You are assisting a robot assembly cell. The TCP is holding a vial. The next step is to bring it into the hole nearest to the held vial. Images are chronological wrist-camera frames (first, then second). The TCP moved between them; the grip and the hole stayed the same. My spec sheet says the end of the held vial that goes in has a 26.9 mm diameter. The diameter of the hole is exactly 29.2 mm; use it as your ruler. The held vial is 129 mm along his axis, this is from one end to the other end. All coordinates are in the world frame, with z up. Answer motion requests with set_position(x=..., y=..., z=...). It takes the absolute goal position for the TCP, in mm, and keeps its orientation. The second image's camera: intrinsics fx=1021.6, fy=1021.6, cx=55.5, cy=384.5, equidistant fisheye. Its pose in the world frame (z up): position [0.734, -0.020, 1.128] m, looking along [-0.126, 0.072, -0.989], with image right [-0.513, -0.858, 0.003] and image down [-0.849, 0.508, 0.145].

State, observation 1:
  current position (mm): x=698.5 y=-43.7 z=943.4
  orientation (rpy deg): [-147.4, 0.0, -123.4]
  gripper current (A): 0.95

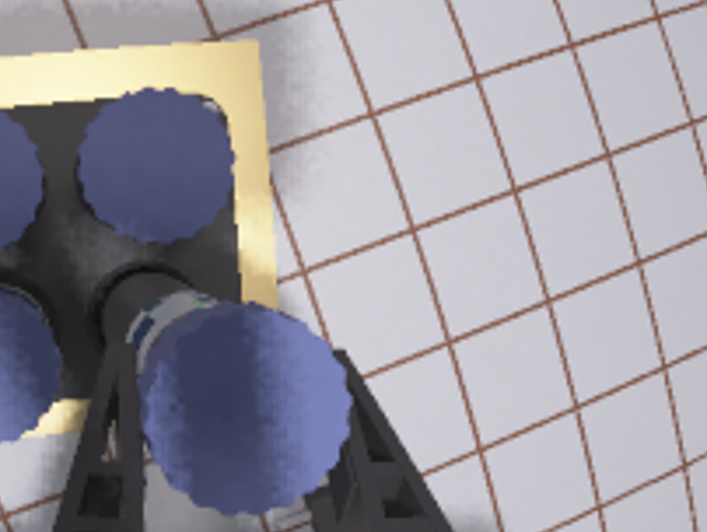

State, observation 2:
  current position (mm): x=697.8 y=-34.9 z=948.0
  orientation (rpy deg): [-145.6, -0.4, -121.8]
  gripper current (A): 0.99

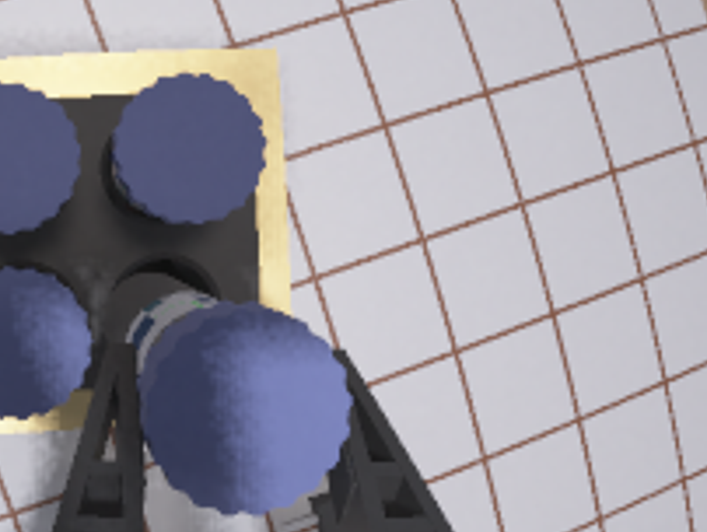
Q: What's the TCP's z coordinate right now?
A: 948.0
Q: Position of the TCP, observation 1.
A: x=698.5 y=-43.7 z=943.4
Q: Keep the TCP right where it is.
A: set_position(x=697.8, y=-34.9, z=948.0)
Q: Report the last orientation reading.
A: [-145.6, -0.4, -121.8]
